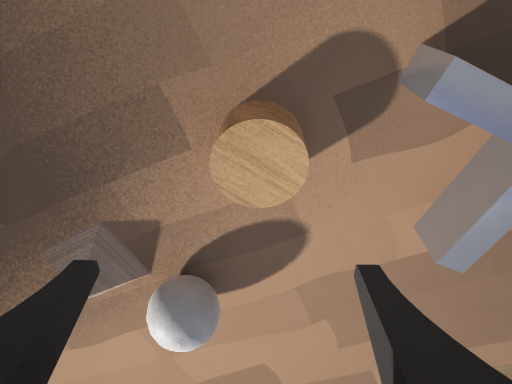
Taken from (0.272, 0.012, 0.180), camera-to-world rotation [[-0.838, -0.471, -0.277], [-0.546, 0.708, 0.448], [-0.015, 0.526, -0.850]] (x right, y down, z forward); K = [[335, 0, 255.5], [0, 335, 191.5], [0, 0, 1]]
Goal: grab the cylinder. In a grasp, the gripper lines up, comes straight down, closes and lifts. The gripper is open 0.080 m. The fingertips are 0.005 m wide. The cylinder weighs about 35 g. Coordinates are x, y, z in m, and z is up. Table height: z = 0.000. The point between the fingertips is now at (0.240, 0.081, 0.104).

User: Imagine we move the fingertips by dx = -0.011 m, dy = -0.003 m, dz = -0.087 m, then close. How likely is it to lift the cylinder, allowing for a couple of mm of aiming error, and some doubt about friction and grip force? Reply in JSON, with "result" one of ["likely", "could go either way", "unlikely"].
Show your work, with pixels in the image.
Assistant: Open fingertips: (186, 154) and (335, 156)
Their height above the table: 0.017 m
Way in: clear.
The fingers overlap it by 0.013 m from their tips.
Width at the pads: 0.049 m
Once gripped, the pads press on it head-on.
Weight: about 35 g
Center of mass: (259, 154), 0.000 m horizontally from the middle of where it's gripped
The pads can hold that.
Answer: {"result": "likely"}
